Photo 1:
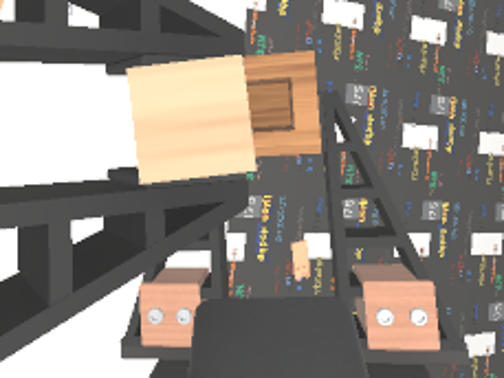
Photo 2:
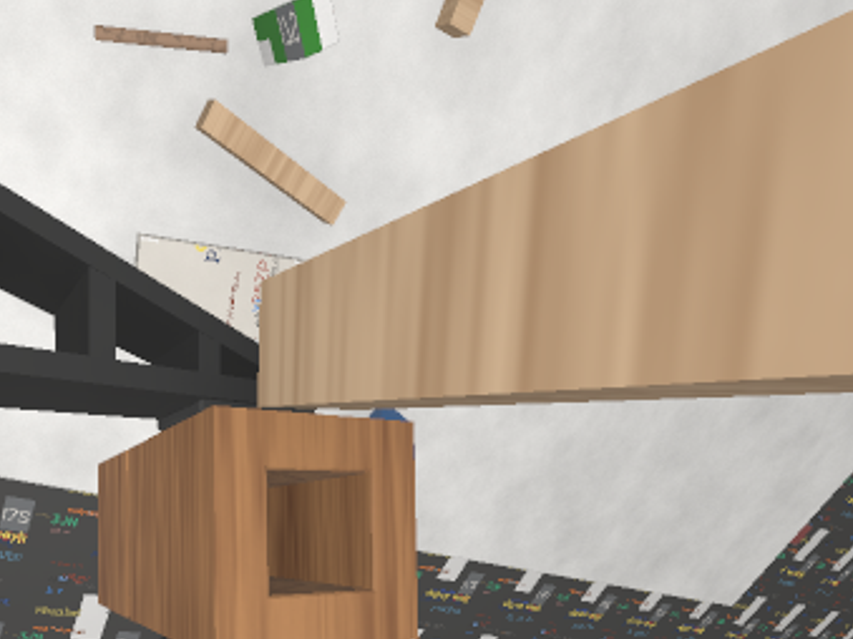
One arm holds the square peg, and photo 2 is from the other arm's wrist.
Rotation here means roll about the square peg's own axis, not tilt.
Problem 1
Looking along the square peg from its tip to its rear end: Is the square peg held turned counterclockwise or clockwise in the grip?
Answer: Clockwise

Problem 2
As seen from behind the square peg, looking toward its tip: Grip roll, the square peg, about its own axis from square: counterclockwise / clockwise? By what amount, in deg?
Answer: Counterclockwise, 5°
